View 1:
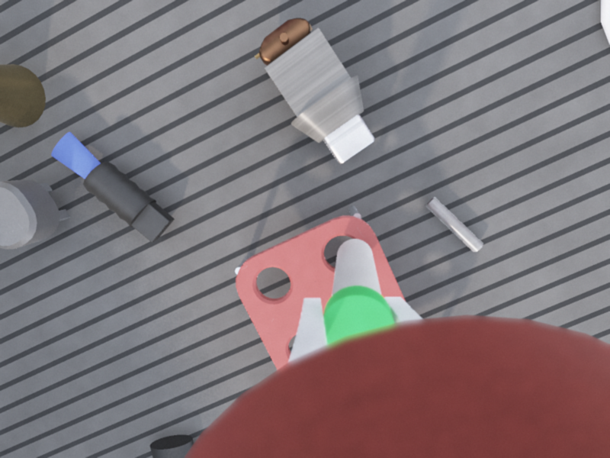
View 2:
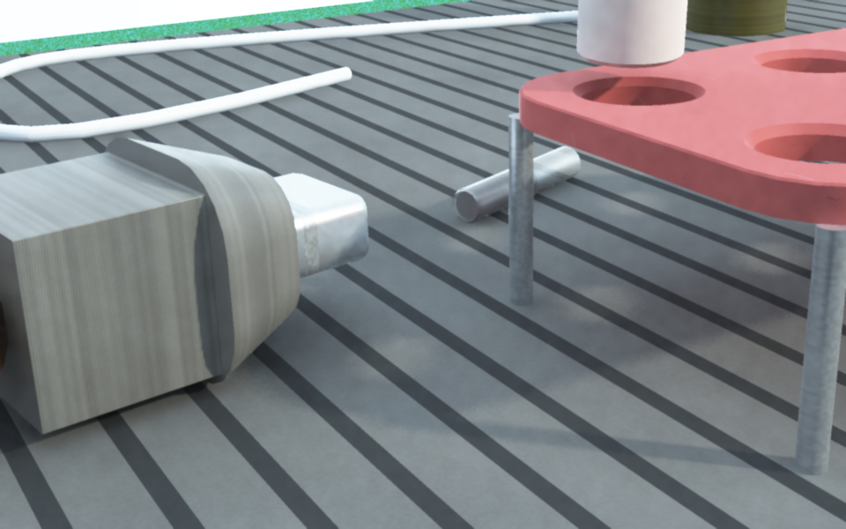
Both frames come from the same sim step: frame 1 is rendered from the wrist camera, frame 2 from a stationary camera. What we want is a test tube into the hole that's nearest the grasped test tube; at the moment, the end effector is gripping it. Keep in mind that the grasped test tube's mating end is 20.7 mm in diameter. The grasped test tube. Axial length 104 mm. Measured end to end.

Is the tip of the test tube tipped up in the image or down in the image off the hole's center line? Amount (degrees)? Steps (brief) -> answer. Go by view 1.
Tip at (354, 255)
50 mm back along its center line: (355, 281)
If it were straight, that would be at (363, 281)
The difference has a component of 0.3 px down in the image
At about 2.05 px/mm, that's 0.3 / 2.05 = 0.1 mm
Its back end leans asin(0.1 / 50) = 0° that way
Answer: 0 deg

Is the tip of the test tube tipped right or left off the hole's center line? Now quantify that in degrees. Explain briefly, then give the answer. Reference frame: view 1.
Tip at (354, 255)
50 mm back along its center line: (355, 281)
If it were straight, that would be at (363, 281)
The difference has a component of 7.6 px left
At about 2.14 px/mm, that's 7.6 / 2.14 = 3.6 mm
Its back end leans asin(3.6 / 50) = 4° that way, so its tip points right
Answer: 4 deg right
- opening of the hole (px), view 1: (342, 253)
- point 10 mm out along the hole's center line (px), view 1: (342, 257)
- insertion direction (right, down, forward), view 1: [0.04, -0.18, 0.98]
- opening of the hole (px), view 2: (638, 90)
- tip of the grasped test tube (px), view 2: (629, 55)
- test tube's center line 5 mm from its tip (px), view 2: (630, 29)
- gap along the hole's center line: 5.4 mm
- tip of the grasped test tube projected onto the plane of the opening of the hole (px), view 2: (628, 82)
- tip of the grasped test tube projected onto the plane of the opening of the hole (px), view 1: (354, 253)

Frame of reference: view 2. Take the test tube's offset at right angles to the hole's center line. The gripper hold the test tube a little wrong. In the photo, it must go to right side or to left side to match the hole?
Right side

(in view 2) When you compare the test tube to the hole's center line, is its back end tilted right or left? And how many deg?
1 deg right

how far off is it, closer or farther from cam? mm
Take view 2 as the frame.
farther, 6.9 mm
